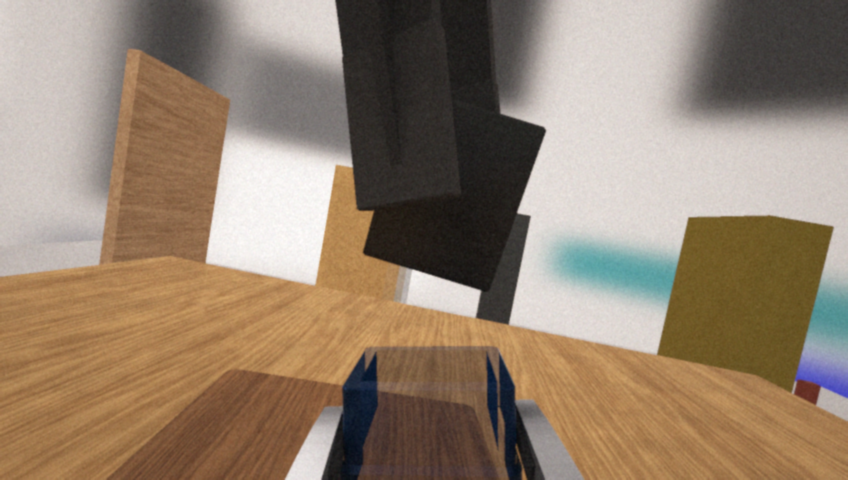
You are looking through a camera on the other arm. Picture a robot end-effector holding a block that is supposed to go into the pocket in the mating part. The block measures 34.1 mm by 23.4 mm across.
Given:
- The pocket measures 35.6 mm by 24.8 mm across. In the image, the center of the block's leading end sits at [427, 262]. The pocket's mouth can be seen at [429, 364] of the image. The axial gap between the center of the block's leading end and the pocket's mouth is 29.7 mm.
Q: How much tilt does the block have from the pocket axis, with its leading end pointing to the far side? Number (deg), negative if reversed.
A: 10.9

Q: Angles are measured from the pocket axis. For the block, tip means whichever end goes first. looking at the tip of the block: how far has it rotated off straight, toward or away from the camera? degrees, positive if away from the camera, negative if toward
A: +10.9°

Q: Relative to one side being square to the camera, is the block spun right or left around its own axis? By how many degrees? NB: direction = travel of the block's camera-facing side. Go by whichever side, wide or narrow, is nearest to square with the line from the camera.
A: right, 1.3 degrees

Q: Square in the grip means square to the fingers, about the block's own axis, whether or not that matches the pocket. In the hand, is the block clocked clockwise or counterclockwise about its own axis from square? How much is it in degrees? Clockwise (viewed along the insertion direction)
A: counterclockwise, 26.3 degrees

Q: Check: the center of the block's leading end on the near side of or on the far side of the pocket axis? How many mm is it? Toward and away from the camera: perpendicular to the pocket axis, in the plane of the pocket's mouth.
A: far side, 0.1 mm

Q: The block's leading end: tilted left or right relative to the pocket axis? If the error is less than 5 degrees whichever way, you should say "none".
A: left
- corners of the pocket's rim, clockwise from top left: [376, 350], [486, 349], [497, 381], [359, 381]
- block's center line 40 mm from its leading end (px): [471, 123]
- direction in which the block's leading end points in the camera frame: [-0.28, 0.93, 0.22]
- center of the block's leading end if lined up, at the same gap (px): [427, 262]
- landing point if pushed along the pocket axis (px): [429, 363]
